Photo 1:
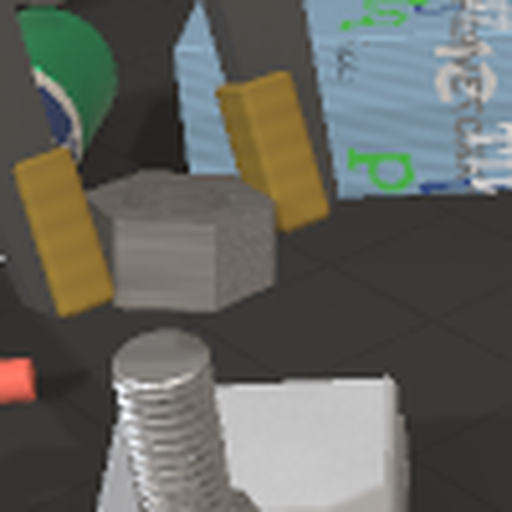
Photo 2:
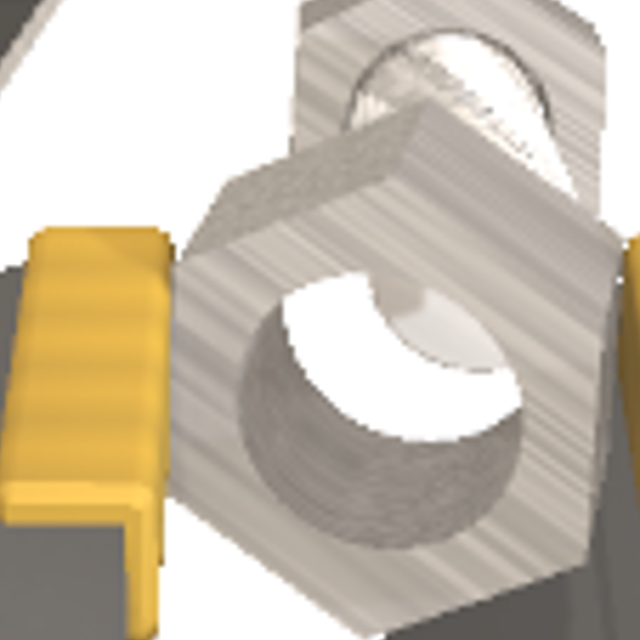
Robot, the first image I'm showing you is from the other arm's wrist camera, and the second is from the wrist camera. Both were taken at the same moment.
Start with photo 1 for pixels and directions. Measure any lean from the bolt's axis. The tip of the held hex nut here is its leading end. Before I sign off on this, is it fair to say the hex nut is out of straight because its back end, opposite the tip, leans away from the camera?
Yes
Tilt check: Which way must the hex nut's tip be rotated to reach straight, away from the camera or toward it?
The tip must be rotated 12° away from the camera.
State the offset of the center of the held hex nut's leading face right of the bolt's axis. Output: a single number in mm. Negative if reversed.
2.9
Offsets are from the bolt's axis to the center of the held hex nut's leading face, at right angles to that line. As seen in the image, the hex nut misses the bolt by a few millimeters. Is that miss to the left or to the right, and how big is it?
To the right, 2.9 mm
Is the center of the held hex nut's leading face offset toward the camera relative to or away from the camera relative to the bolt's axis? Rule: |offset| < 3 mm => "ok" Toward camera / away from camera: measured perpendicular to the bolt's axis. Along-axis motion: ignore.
ok
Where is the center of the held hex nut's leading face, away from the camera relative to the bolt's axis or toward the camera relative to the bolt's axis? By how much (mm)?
away, 0.9 mm
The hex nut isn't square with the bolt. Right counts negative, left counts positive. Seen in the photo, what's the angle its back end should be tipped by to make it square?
8°
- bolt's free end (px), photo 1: (159, 356)
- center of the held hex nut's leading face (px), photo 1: (177, 282)
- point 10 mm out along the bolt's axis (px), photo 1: (144, 270)
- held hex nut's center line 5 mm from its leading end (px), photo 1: (177, 232)
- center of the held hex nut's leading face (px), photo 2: (416, 313)
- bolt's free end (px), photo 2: (479, 264)
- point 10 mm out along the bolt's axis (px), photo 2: (496, 338)
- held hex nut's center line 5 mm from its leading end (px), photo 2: (394, 370)
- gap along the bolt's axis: 7.5 mm
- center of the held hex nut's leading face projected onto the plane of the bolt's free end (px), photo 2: (408, 259)
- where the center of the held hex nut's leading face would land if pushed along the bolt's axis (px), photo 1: (188, 346)
